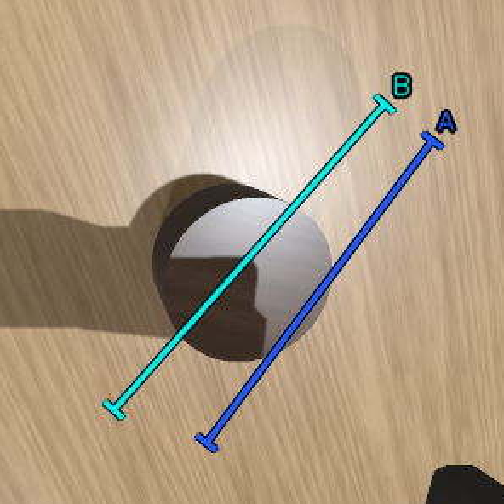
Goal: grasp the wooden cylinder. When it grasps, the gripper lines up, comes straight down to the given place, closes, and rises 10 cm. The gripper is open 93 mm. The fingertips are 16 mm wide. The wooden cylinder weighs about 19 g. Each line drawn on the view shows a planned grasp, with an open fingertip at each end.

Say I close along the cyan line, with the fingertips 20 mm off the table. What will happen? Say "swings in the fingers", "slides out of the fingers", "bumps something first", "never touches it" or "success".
success
